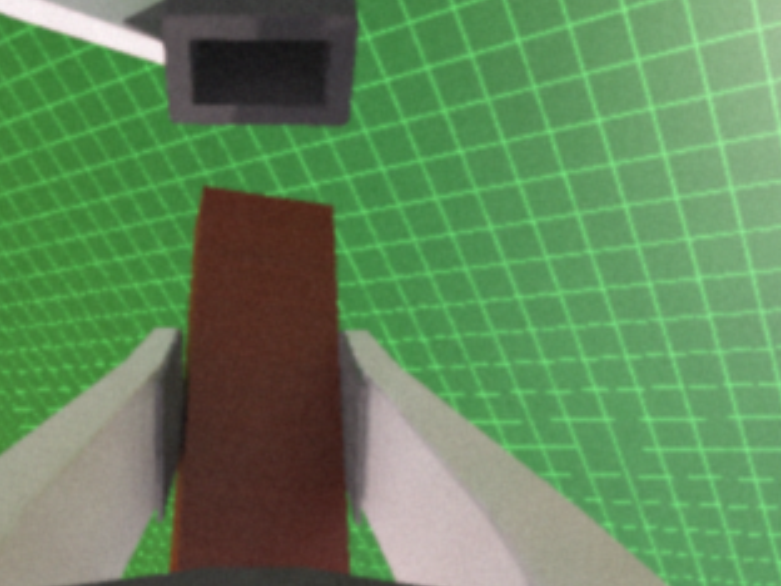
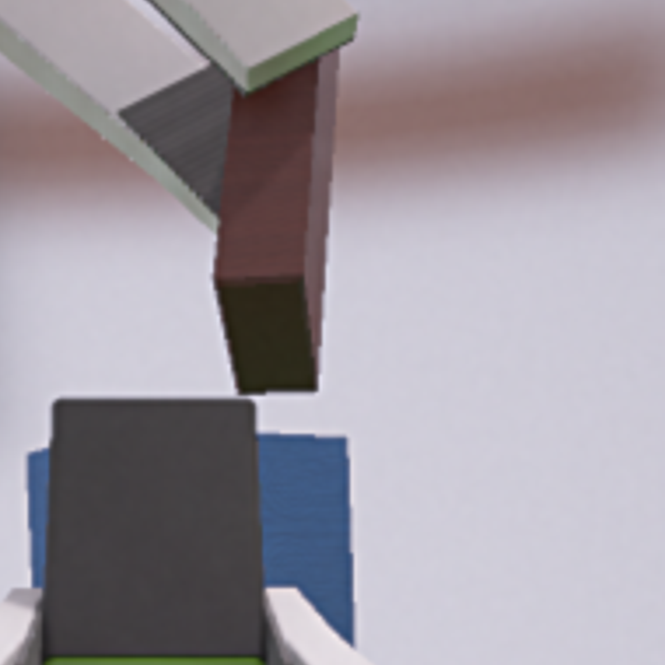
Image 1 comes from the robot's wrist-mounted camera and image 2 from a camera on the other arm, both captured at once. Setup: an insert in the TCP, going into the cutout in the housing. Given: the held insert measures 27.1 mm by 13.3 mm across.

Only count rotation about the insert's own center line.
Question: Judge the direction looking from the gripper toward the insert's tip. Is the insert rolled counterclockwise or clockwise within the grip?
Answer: Clockwise
